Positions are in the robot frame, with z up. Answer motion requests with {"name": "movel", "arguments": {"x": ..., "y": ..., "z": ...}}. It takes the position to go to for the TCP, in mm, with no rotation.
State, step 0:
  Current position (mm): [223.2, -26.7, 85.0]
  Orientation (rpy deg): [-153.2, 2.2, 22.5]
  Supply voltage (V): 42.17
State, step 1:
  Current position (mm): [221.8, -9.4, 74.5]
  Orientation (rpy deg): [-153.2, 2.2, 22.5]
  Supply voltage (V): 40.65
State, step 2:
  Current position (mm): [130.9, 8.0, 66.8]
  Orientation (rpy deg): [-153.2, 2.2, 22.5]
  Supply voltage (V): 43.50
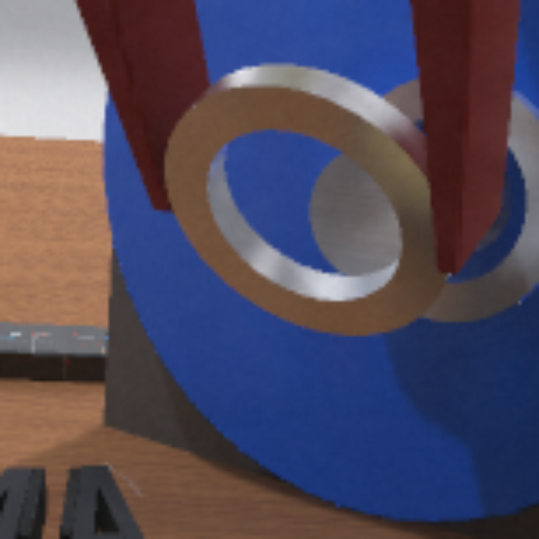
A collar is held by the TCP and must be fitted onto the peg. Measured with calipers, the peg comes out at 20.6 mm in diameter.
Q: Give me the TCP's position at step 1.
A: [221.8, -9.4, 74.5]

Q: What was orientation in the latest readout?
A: [-153.2, 2.2, 22.5]
